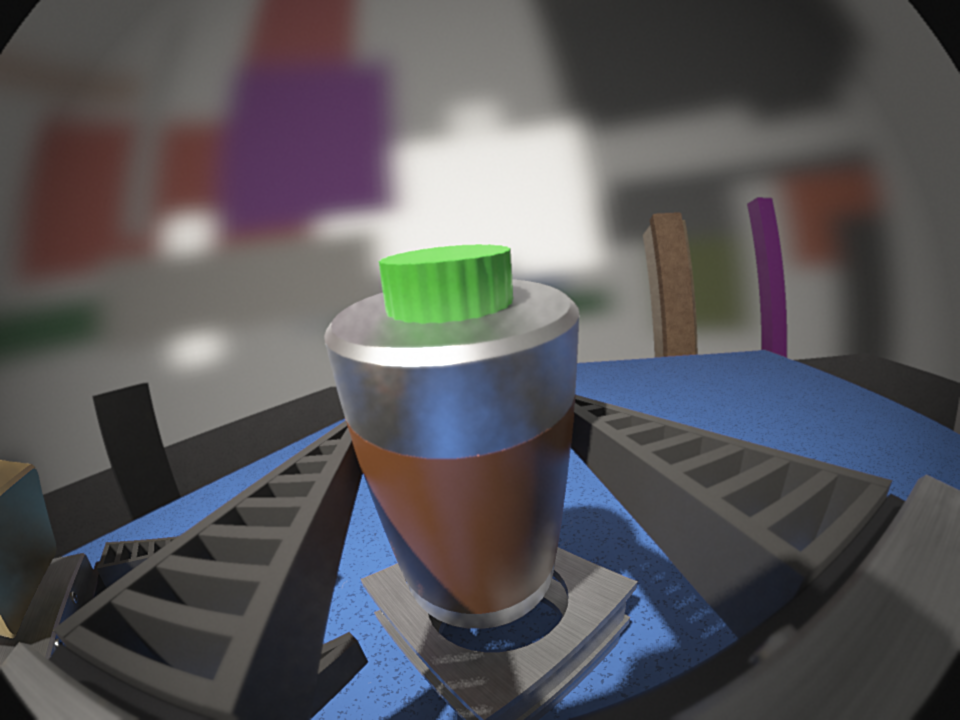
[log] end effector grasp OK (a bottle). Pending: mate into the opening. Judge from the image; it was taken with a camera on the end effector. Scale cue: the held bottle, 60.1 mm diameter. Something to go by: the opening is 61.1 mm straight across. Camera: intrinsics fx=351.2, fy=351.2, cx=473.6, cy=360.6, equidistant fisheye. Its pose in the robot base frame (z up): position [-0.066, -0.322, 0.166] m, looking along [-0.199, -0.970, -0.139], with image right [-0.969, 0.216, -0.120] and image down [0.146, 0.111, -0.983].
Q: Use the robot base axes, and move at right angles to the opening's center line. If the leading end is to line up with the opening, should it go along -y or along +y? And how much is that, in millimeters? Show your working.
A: Move right ≈ 5.5 mm, along [-0.99, 0.16, 0.00]
Move farther from the camera ≈ -2.3 mm, along [-0.16, -0.99, 0.00]
y: 5.5 × 0.16 + -2.3 × -0.99 = 3.2 mm
Final answer: +y, 3.2 mm
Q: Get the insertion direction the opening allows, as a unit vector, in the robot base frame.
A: [0.00, 0.00, -1.00]
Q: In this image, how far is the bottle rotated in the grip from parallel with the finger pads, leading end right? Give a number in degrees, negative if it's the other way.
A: 1
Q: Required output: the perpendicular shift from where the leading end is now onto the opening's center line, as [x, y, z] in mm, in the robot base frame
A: [-5.1, 3.2, 0.0]
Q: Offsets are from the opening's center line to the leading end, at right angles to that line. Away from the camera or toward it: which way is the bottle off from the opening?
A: away
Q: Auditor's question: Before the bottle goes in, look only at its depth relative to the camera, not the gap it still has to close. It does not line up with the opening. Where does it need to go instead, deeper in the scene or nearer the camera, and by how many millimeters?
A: Nearer the camera, 2.3 mm
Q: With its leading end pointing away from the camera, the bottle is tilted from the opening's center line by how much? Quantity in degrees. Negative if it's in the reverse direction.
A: 17
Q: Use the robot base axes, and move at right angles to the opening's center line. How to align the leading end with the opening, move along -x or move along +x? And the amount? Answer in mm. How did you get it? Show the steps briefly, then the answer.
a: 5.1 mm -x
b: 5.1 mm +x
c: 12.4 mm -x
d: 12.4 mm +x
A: Move right ≈ 5.5 mm, along [-0.99, 0.16, 0.00]
Move farther from the camera ≈ -2.3 mm, along [-0.16, -0.99, 0.00]
x: 5.5 × -0.99 + -2.3 × -0.16 = -5.1 mm
Final answer: a
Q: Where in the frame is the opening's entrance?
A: [497, 597]
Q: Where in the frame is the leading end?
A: [479, 565]
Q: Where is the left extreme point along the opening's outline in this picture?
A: [427, 605]
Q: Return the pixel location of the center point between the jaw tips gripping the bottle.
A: [458, 419]
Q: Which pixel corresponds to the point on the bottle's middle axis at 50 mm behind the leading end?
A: [469, 481]
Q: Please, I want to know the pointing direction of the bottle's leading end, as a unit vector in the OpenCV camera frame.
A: [0.07, 0.91, 0.42]
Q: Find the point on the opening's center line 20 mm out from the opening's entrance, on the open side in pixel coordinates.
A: [493, 565]
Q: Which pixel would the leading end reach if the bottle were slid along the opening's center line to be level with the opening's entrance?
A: [484, 595]
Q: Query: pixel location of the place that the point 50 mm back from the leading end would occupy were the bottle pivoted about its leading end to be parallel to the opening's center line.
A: [463, 458]
